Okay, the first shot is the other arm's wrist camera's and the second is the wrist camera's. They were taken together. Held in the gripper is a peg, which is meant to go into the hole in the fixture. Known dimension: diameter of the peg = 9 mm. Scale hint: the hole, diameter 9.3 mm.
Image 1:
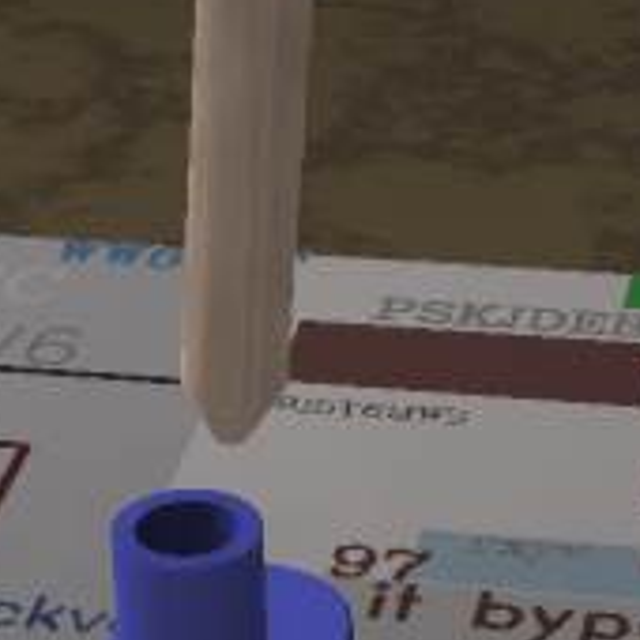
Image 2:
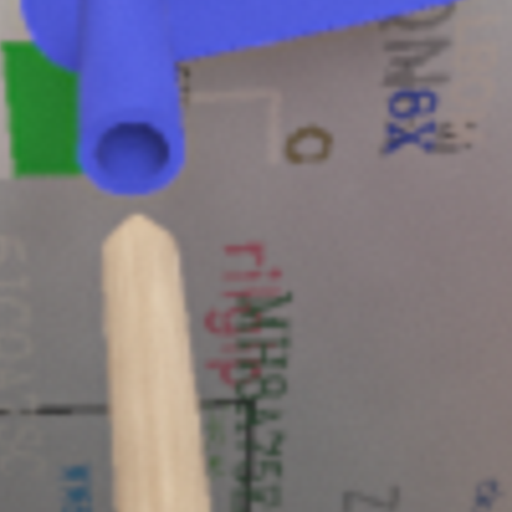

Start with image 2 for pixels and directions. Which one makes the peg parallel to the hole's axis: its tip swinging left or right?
Right
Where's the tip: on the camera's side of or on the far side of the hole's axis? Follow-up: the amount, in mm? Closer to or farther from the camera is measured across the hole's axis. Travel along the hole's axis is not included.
4.3 mm to the far side
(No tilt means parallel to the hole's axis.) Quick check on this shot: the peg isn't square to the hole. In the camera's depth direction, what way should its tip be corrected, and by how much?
Away from the camera, 5°
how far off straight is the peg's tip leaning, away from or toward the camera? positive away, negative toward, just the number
-5°
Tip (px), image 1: (230, 437)
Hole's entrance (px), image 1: (186, 528)
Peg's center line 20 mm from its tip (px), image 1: (242, 218)
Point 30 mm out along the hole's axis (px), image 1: (169, 209)
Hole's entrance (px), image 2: (132, 152)
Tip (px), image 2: (136, 224)
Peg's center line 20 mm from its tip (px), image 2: (147, 342)
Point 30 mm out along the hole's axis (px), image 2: (140, 307)
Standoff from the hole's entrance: 9.3 mm
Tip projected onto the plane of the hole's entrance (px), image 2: (134, 180)
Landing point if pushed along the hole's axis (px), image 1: (234, 531)
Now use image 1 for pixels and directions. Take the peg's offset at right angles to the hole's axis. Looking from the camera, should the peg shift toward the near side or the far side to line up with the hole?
Far side
